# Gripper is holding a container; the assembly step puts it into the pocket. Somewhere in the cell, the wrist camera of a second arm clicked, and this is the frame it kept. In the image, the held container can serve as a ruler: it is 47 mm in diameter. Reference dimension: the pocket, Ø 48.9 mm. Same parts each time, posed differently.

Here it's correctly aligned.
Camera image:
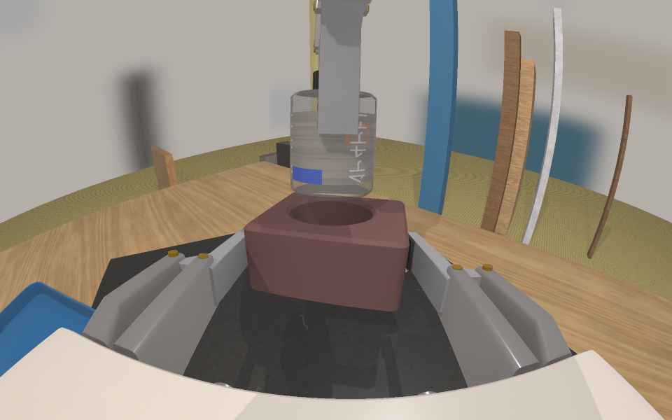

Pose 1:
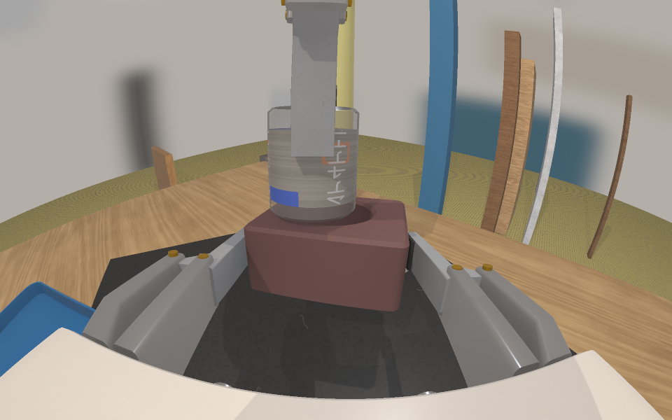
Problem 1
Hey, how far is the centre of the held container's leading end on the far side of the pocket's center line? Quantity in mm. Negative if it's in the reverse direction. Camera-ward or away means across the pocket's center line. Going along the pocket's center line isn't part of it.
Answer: -8.3
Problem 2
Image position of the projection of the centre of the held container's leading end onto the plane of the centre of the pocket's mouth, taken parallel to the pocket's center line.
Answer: (312, 213)
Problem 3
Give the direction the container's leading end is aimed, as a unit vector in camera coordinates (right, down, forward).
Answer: [-0.03, 0.95, 0.32]

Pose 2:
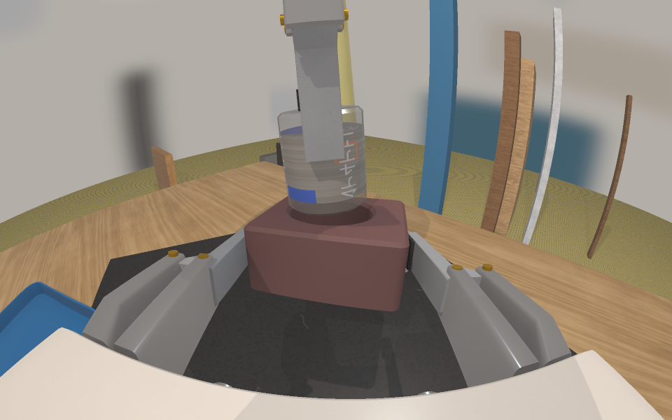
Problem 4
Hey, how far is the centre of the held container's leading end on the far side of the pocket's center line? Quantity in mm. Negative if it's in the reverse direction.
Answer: 6.3
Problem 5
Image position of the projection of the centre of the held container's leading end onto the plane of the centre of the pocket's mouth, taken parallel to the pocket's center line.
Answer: (327, 206)
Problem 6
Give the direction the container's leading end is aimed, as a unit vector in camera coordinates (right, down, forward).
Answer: [0.07, 0.90, 0.43]

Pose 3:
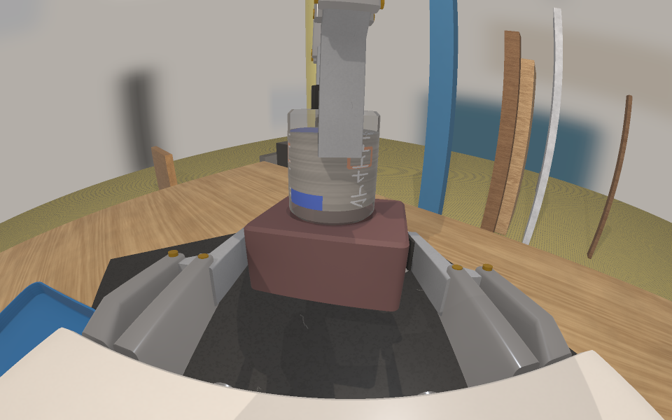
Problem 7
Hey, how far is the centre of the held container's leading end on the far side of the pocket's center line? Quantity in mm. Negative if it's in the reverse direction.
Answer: -7.1
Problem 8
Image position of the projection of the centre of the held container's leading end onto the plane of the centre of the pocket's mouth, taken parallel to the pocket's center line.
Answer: (331, 213)
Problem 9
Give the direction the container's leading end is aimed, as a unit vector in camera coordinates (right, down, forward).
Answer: [-0.03, 0.93, 0.38]

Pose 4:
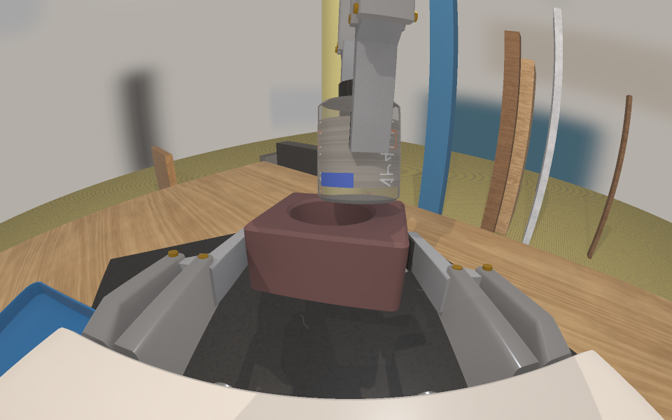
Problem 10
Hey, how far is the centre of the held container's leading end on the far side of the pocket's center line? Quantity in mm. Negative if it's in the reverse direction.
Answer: -0.8
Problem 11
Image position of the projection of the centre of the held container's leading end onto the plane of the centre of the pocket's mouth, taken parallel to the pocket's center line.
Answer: (357, 210)
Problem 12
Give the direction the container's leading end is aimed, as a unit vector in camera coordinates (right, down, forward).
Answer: [0.00, 0.99, 0.17]

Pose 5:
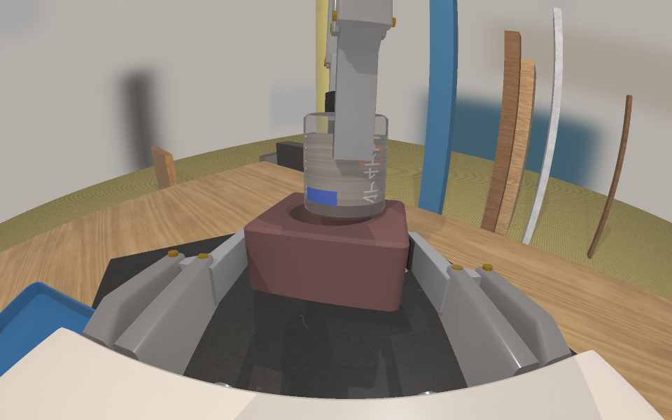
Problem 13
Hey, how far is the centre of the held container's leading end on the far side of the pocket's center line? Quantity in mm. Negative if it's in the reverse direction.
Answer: 1.2
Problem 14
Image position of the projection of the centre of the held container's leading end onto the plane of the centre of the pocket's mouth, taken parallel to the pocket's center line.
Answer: (344, 209)
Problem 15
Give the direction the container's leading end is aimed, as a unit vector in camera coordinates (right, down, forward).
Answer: [-0.01, 0.96, 0.30]

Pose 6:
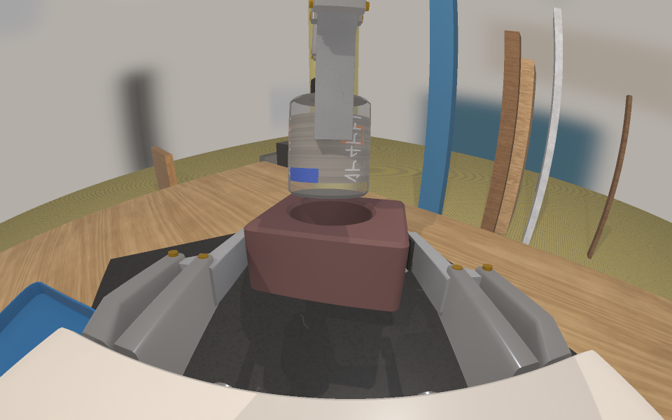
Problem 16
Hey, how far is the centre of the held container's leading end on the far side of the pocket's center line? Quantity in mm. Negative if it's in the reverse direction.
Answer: 2.6
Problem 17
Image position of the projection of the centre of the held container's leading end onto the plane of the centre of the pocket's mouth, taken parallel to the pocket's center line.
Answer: (328, 207)
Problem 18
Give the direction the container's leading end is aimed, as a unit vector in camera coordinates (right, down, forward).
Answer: [-0.02, 0.98, 0.20]

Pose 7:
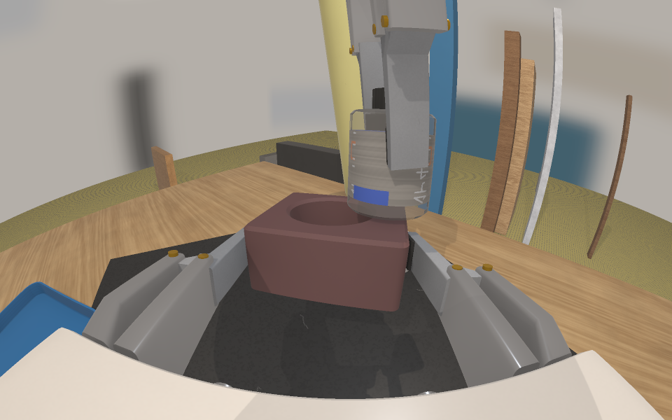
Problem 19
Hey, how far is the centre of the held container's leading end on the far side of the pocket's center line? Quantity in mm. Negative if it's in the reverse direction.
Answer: -0.4
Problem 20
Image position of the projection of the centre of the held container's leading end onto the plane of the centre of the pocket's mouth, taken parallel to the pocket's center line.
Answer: (387, 212)
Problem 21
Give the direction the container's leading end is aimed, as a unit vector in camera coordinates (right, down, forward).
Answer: [-0.02, 0.95, 0.31]
